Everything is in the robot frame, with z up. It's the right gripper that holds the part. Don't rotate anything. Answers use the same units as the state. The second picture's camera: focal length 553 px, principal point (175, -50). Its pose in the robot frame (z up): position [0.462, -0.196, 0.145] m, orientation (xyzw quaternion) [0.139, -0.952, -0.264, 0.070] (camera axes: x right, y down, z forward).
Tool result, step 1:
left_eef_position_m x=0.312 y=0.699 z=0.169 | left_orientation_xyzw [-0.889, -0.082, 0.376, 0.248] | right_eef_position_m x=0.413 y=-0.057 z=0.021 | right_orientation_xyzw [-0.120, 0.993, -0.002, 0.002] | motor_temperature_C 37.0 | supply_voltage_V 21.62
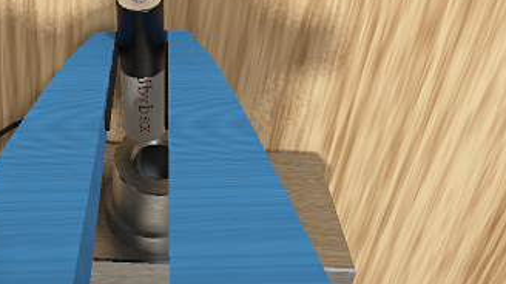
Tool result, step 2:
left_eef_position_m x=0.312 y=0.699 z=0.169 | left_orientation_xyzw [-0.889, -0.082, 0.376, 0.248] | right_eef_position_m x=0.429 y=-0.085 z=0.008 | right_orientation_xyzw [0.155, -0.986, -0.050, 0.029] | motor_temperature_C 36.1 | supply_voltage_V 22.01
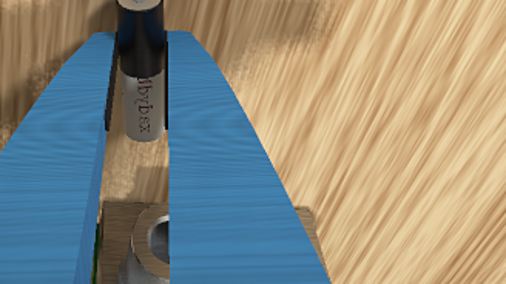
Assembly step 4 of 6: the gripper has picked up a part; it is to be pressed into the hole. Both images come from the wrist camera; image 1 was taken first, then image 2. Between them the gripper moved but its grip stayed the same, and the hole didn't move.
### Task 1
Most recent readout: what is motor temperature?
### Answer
36.1 C
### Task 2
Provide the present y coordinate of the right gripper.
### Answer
-0.085
